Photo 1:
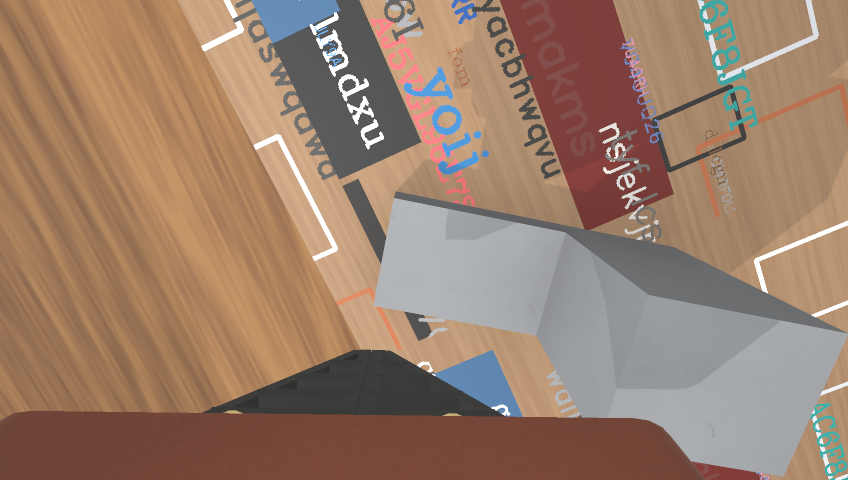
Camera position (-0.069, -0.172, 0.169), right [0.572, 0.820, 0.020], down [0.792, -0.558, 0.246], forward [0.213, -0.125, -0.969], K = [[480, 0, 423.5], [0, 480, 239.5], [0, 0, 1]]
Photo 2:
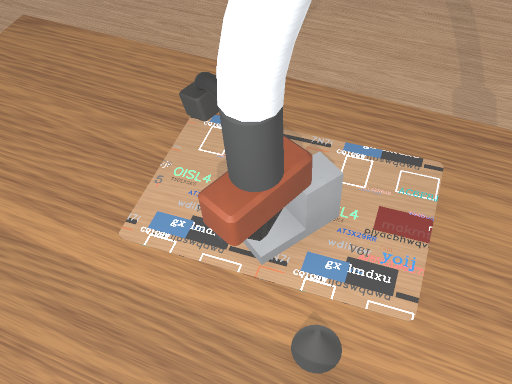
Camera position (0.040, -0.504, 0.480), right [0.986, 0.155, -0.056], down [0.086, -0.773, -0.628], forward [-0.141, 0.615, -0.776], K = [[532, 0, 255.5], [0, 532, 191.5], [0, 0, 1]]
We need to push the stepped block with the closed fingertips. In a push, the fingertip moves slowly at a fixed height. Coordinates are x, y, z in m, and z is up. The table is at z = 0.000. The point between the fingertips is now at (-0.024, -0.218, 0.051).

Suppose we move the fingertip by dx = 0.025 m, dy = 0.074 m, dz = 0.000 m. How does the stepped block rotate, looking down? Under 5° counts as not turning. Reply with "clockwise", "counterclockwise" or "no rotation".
clockwise

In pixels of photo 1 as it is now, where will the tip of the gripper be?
(656, 281)

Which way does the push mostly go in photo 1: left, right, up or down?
right
